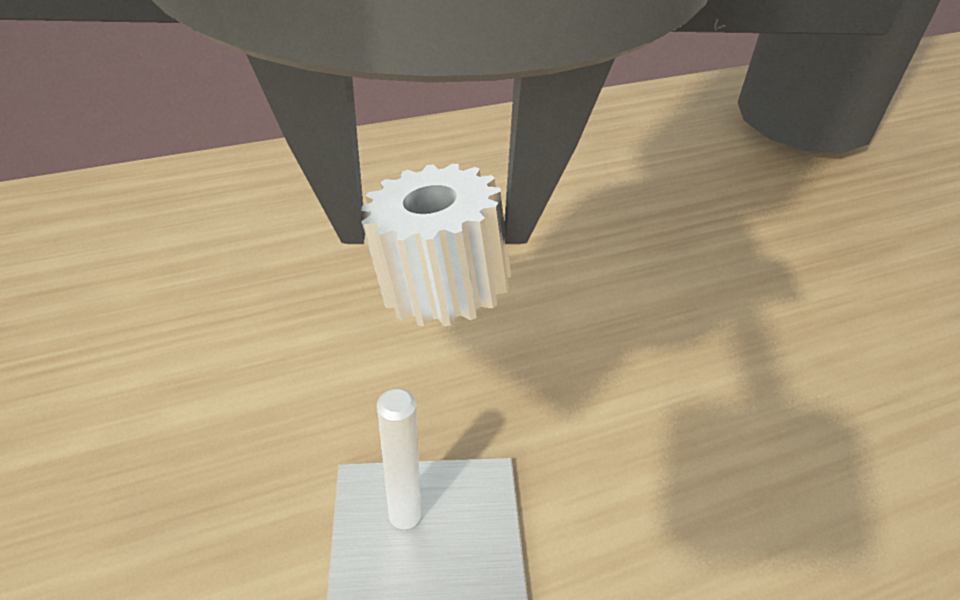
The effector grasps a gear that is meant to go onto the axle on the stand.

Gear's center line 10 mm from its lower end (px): (438, 243)
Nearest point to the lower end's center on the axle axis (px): (387, 287)
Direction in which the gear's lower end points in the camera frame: [0.13, 0.77, 0.63]
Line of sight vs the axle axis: 37°
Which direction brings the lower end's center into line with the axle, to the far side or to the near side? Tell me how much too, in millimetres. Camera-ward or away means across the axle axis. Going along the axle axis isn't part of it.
0.9 mm to the near side
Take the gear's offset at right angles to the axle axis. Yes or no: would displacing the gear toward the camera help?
Yes
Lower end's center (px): (446, 283)
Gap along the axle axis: 37.5 mm
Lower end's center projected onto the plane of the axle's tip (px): (445, 395)
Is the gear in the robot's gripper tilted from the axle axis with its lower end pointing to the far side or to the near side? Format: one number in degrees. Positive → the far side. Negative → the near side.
-6
